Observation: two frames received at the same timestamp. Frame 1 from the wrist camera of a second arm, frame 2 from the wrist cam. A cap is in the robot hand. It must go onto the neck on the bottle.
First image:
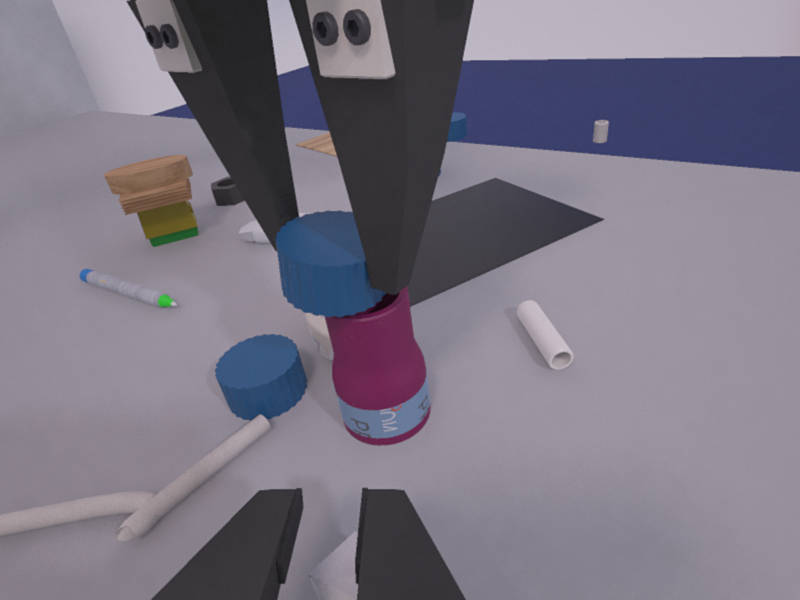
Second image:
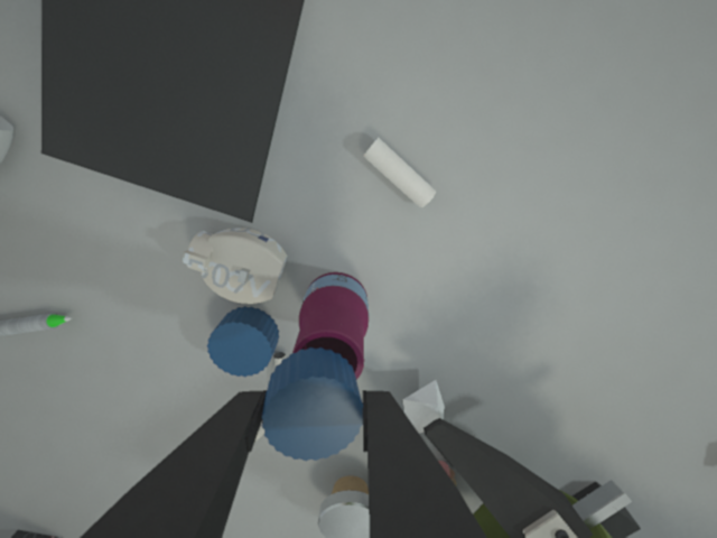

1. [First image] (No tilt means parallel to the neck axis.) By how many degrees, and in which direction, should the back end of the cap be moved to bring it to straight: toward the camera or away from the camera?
5°, away from the camera

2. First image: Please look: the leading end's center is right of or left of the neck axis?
left

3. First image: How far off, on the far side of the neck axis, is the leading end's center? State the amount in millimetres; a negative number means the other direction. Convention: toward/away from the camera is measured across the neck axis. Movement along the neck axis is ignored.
-0.1

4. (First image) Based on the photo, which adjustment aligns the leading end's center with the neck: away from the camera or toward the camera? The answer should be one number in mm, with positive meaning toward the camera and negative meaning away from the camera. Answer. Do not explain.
-0.1
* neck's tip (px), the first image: (364, 294)
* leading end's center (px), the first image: (335, 284)
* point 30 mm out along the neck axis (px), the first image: (347, 206)
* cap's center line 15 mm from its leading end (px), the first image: (333, 242)
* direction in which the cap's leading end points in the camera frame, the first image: [-0.04, 0.80, 0.60]
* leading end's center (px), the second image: (313, 386)
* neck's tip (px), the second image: (327, 362)
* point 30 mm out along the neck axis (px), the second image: (318, 426)
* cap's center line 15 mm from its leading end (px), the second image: (314, 415)
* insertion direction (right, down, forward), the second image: [0.00, -0.35, 0.94]
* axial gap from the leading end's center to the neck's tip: 5.7 mm
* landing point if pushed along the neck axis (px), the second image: (314, 376)
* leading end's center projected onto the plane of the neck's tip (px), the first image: (338, 299)
